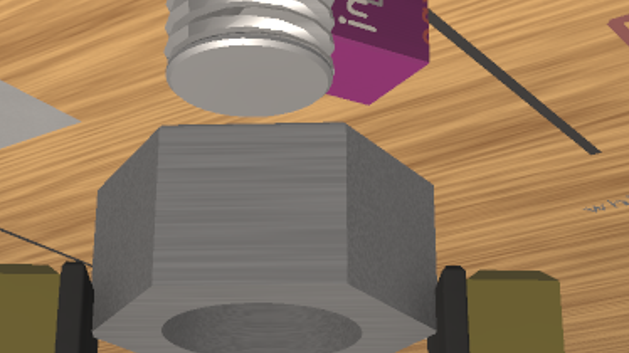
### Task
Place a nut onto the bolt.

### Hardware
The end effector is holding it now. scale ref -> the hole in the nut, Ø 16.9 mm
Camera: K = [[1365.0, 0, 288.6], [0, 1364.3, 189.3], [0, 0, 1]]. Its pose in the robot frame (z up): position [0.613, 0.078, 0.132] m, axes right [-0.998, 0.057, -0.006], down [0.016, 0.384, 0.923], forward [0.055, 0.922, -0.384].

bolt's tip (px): [249, 82]
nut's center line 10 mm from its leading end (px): [262, 292]
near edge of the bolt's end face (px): [249, 45]
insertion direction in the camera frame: [0.01, -0.92, 0.38]
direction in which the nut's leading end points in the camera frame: [0.01, -0.92, 0.38]
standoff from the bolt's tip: 10.6 mm
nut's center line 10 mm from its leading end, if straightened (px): [262, 292]
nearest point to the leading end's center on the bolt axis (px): [247, 190]
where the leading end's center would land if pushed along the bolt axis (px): [265, 76]
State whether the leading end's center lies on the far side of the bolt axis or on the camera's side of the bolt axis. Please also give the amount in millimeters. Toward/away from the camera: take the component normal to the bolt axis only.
1.3 mm to the camera's side
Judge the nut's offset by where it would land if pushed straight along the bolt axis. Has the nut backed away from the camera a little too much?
No
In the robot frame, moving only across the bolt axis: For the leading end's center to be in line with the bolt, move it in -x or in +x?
+x
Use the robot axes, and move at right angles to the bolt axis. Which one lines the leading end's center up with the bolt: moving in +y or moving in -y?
+y
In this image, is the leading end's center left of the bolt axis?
no
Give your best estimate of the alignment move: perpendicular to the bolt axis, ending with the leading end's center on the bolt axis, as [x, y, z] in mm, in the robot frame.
[1.6, 1.2, 0.0]
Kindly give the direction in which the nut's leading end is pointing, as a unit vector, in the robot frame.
[0.00, 0.00, -1.00]
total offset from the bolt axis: 2.0 mm
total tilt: 0°
